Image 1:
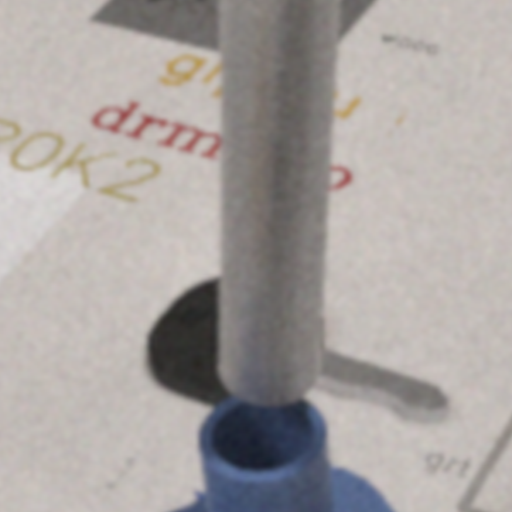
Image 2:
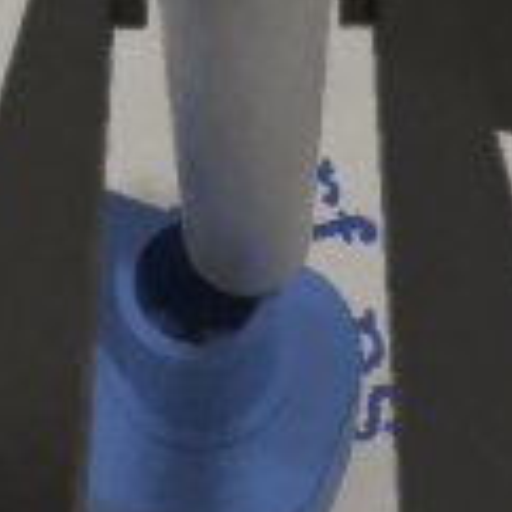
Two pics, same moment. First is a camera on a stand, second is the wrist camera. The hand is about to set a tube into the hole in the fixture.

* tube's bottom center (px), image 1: (269, 367)
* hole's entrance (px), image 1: (262, 434)
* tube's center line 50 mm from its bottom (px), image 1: (278, 65)
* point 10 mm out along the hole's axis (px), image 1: (255, 376)
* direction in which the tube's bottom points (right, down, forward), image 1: [-0.03, 0.71, 0.70]
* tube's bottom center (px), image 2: (248, 229)
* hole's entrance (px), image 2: (198, 280)
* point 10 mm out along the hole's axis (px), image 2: (197, 240)
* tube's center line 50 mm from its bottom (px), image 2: (245, 71)
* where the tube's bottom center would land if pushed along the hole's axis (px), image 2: (248, 255)
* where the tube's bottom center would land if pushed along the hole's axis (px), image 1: (273, 403)
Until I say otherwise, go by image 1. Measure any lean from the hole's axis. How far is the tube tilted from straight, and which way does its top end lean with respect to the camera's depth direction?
6 degrees, top end toward the camera
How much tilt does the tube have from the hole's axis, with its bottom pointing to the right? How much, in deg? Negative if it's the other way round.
-5
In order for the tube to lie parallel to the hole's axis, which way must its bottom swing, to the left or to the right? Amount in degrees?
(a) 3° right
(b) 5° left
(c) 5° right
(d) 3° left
c
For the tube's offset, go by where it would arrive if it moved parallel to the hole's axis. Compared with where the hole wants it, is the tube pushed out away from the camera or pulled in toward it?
Pushed out
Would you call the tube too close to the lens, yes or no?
No
